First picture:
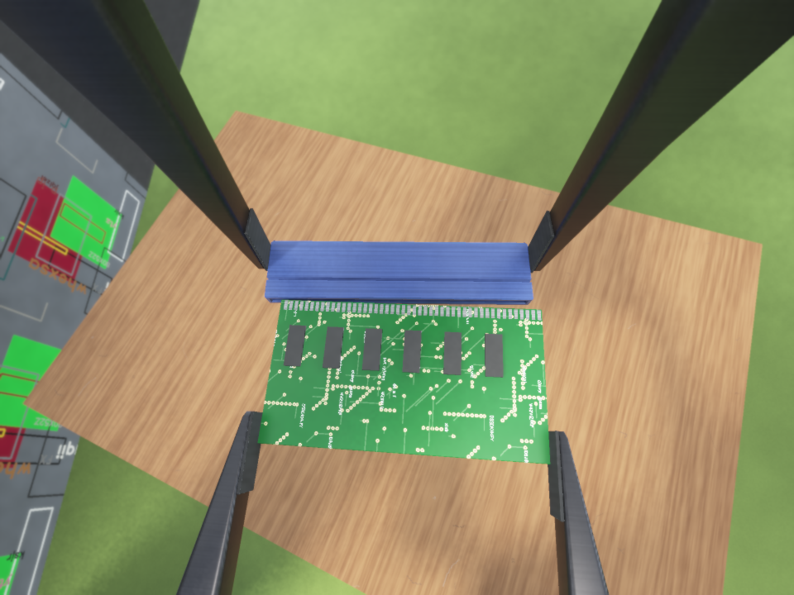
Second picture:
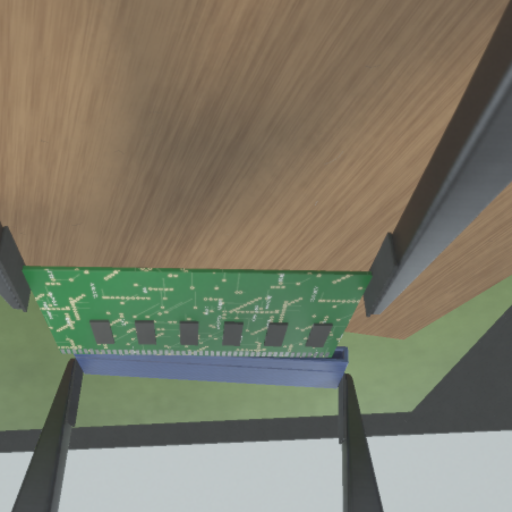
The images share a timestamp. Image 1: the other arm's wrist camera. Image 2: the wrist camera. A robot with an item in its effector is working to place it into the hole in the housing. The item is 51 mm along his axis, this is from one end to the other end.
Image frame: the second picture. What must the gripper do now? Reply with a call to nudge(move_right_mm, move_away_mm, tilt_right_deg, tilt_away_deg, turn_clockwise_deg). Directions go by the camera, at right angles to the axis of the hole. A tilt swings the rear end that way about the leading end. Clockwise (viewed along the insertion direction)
nudge(4.0, 3.7, -3, 0, 4)
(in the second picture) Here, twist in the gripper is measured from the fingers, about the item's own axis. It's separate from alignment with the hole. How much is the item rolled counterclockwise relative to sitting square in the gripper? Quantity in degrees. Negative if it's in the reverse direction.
0
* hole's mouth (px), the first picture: (398, 301)
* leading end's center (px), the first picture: (407, 304)
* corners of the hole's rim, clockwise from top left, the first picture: (273, 299), (524, 301), (522, 303), (275, 301)
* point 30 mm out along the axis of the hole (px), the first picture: (398, 381)
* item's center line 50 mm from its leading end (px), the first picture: (399, 450)
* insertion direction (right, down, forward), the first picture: [0.01, -0.95, 0.33]
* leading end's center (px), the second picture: (196, 353)
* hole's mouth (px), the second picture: (207, 347)
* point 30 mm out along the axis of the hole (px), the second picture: (204, 303)
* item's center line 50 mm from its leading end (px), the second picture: (197, 272)
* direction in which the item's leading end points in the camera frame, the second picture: [-0.02, 0.47, 0.88]
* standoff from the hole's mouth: 0.27 cm
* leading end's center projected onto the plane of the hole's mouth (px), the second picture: (197, 357)
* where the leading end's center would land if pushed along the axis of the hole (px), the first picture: (407, 297)
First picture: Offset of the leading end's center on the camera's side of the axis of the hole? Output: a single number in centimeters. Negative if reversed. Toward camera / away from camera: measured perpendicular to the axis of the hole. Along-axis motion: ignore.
0.43
